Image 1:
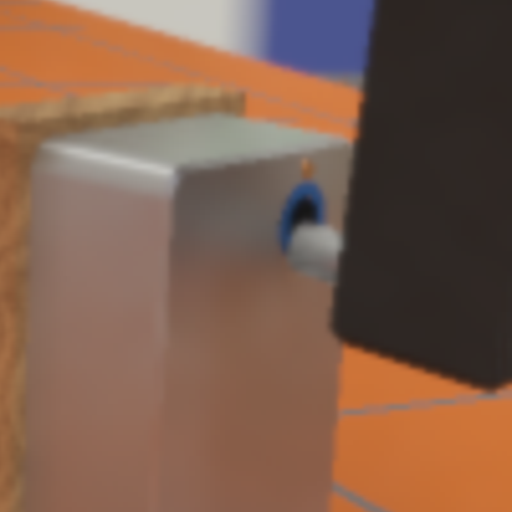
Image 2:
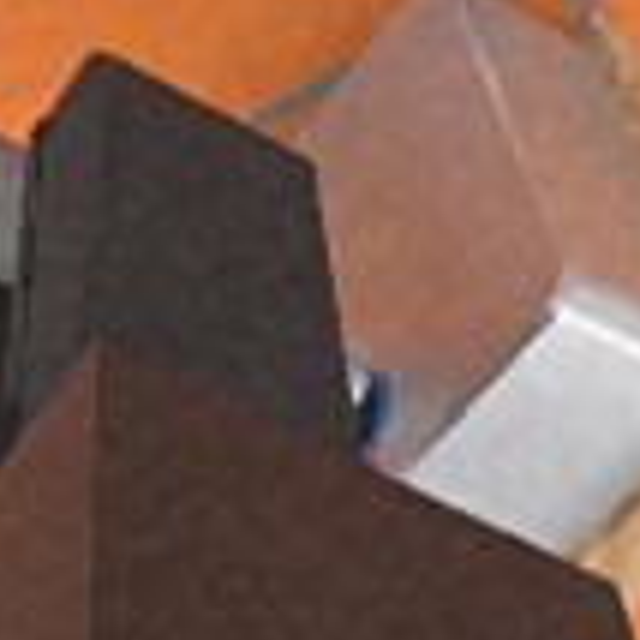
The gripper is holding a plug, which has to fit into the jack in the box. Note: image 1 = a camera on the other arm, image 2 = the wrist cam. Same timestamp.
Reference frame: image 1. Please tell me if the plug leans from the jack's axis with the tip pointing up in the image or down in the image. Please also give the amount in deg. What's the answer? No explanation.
7° up
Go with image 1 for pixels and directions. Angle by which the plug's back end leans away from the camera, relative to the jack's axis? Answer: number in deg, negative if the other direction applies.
4
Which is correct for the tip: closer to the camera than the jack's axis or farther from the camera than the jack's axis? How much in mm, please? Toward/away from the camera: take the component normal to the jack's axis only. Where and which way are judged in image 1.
1 mm closer
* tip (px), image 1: [295, 243]
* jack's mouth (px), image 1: [302, 222]
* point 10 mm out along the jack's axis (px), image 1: [379, 238]
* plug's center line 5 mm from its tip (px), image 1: [333, 257]
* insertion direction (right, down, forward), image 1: [-0.85, -0.26, 0.45]
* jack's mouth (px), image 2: [357, 421]
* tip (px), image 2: [362, 386]
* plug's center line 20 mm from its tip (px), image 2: [152, 282]
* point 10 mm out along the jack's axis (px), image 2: [257, 378]
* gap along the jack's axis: 1 mm
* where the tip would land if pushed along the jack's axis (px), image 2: [367, 388]
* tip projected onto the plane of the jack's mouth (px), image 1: [291, 242]
